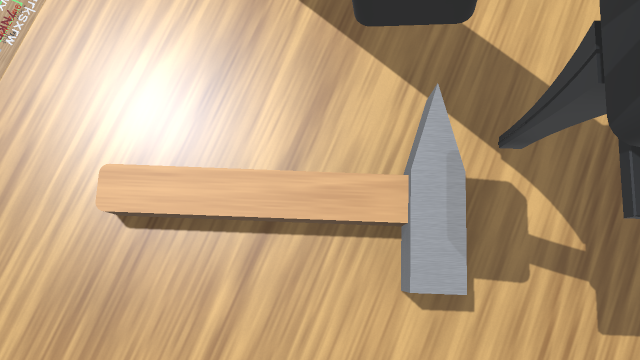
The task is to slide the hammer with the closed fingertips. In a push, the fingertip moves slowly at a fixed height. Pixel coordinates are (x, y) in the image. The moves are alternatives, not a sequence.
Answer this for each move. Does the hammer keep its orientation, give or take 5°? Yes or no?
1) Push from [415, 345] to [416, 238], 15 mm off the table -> Yes
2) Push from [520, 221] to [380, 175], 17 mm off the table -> No
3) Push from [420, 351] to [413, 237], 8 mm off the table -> Yes
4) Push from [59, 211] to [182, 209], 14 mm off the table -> Yes
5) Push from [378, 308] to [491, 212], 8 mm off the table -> No
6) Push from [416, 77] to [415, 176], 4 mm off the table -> No
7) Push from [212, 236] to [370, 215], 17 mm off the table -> No
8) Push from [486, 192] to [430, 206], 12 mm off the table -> Yes
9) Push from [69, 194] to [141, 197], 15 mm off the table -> Yes
